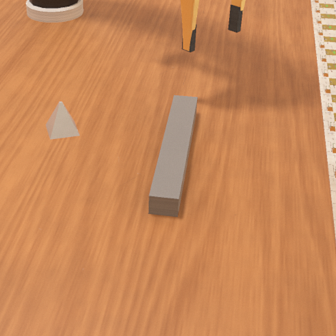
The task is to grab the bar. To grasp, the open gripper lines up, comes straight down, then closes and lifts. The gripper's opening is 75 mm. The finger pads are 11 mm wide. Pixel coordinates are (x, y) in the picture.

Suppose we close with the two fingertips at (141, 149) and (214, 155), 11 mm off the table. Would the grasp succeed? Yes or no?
Yes
